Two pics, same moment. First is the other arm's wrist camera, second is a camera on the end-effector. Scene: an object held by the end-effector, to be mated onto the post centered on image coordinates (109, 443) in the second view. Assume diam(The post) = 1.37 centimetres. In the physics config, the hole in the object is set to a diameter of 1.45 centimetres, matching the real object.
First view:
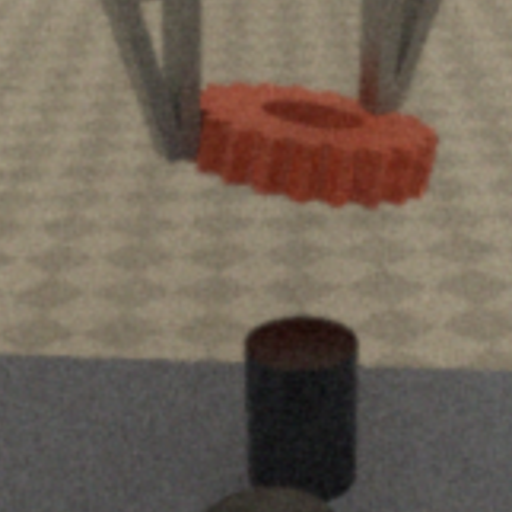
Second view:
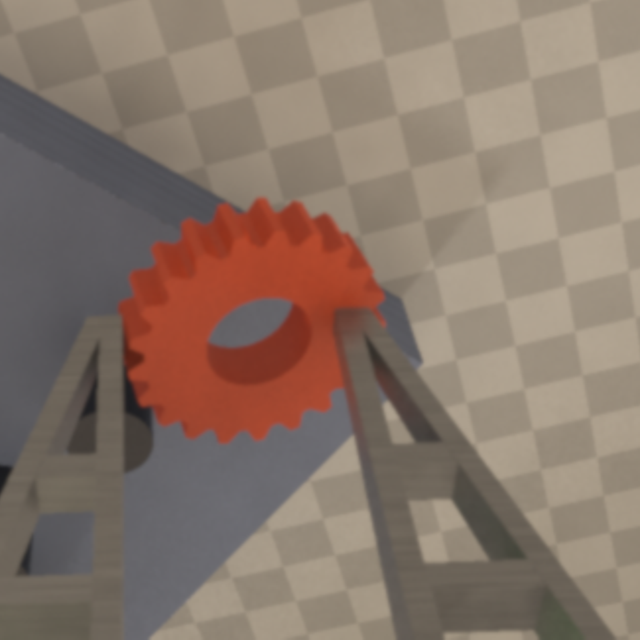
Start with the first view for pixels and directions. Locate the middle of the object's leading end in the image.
[302, 167]
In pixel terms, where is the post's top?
[300, 341]
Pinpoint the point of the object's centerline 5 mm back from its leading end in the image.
[309, 132]
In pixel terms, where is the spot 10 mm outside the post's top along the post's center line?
[300, 265]
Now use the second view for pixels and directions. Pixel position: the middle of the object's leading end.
[242, 305]
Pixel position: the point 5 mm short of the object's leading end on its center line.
[253, 329]
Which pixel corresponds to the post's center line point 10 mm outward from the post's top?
[108, 495]
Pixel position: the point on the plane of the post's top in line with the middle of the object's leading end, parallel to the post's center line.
[237, 272]
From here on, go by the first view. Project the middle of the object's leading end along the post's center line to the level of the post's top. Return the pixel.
[303, 215]
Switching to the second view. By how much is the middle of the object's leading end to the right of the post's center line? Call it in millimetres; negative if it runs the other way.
20
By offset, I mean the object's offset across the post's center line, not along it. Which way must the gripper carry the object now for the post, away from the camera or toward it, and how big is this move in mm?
Away from the camera, 32 mm.
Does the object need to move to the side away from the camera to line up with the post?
Yes
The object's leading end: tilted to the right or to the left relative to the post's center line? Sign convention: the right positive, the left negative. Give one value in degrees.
-12
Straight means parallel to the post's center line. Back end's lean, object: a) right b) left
a
